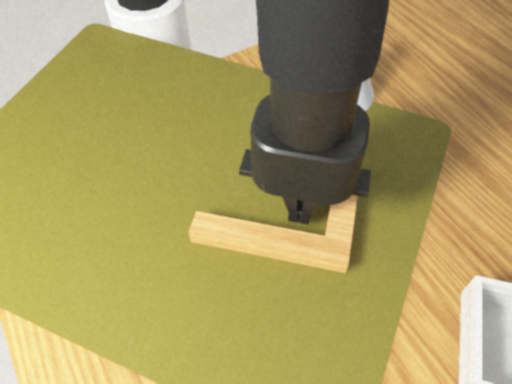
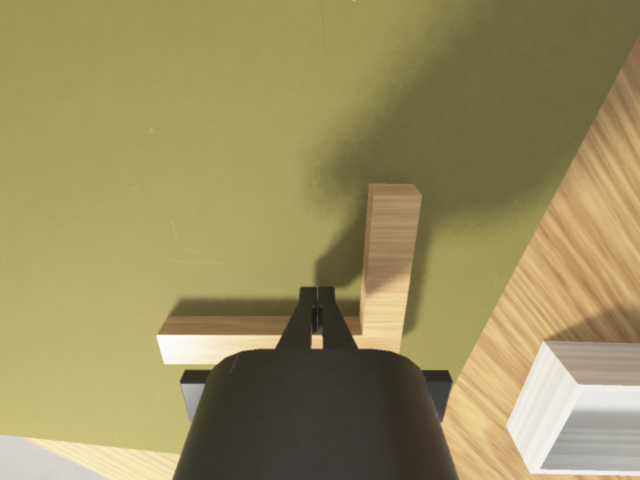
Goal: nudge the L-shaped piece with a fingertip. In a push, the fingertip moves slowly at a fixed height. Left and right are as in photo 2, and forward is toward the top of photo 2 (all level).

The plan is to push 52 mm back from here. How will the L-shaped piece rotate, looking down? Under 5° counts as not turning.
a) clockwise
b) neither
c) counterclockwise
b
